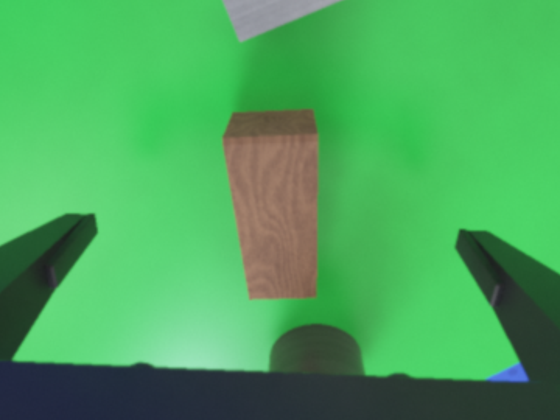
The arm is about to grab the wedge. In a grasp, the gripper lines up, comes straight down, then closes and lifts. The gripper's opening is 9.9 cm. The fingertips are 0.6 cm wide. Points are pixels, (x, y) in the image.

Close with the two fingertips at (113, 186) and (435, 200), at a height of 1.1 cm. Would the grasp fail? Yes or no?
No
